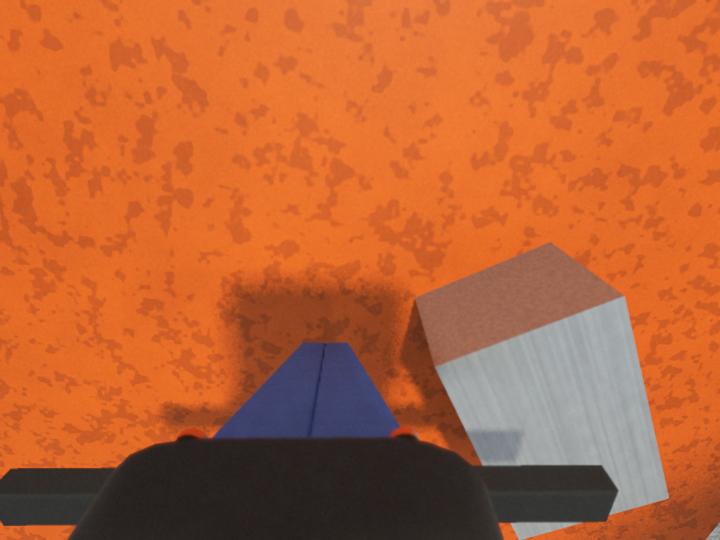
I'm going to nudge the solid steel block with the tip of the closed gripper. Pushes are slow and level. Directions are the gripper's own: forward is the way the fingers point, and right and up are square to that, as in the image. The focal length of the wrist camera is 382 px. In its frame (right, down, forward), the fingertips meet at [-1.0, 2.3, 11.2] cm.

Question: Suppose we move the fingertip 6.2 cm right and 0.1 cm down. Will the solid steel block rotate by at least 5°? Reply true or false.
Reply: true

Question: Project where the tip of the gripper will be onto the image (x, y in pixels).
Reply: [535, 349]

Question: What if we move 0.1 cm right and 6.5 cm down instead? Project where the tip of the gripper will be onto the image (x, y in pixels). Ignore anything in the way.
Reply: [336, 496]
